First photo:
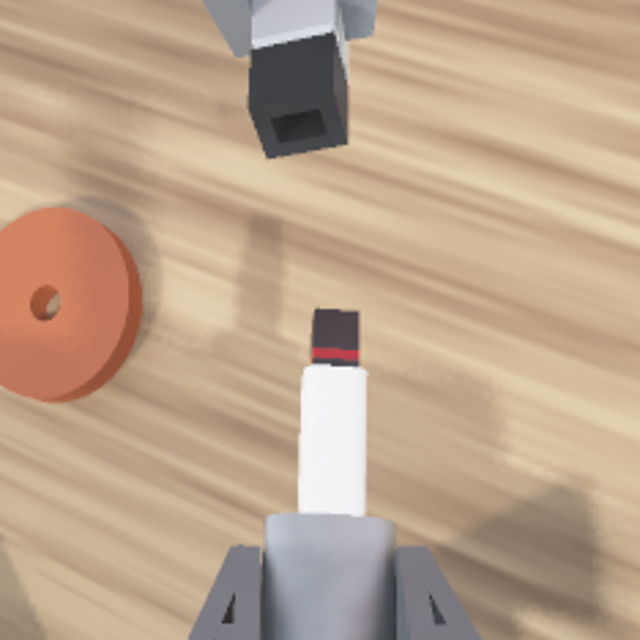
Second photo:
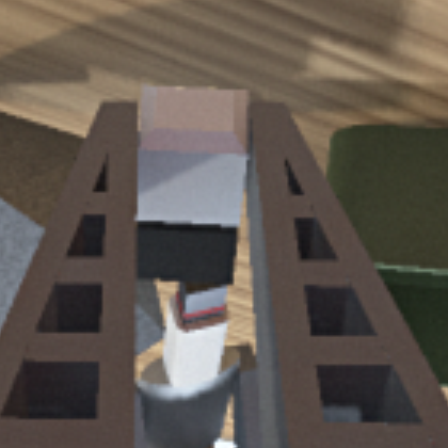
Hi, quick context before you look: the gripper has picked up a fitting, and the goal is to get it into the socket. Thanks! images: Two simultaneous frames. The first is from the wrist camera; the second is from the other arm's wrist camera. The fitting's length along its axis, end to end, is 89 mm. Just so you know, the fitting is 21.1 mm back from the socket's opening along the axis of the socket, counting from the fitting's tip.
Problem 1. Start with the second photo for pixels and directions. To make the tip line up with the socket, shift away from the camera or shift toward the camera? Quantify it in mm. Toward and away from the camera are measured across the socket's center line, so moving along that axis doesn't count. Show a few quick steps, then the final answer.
The second photo: tip at [203, 279], socket at [186, 250]
The first photo: tip at [335, 316], socket at [298, 126]
Let g be the gap along the axis, d the offset away from the second photo's camera, and s the offset to the right in the second photo
s ≈ 2.4 mm
In the second photo it looks 3.7 mm out along the axis: 0.59 g - 0.81 d + 0.01 s = 3.7
In the first photo it looks 21.8 mm out along the axis: 0.71 g + 0.68 d - 0.2 s = 21.8
Solving: g = 21.0 mm, d = 10.8 mm
Final answer: Toward, 10.8 mm
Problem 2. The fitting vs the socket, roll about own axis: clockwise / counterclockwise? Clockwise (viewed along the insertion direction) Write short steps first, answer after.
Across its tip, its midline runs from [182, 284] to [223, 274]
Matched to the socket, that would run from [182, 277] to [224, 281]
So it's rolled about 19° clockwise
Final answer: Clockwise
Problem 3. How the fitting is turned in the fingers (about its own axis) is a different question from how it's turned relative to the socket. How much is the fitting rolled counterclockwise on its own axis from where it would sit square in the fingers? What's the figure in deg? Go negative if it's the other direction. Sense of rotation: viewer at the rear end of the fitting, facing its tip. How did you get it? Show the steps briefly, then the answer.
Across its tip, its midline runs from [182, 284] to [223, 274]
Square in the fingers, that would run from [182, 282] to [224, 275]
So it's rolled about 4° clockwise
Final answer: -4
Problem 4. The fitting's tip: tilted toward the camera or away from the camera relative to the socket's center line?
Toward
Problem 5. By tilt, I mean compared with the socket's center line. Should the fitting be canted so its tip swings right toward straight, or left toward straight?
Left
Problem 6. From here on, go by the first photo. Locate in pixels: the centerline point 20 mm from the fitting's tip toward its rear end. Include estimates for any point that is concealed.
[332, 463]
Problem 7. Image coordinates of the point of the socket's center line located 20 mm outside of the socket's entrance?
[295, 258]
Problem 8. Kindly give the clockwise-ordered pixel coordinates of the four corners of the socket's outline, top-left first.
[269, 118], [319, 108], [327, 134], [278, 143]
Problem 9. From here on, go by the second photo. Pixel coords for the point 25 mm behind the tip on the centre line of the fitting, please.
[191, 358]
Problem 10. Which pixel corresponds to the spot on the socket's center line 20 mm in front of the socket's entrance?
[180, 342]
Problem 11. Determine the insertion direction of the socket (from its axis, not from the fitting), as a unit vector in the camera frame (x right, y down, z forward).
[-0.01, -0.65, -0.76]
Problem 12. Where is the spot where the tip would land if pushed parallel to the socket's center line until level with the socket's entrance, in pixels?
[211, 180]
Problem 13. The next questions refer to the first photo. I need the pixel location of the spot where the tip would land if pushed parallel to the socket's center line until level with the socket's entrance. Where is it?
[337, 183]
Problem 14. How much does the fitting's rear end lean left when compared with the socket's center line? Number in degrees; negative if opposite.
0
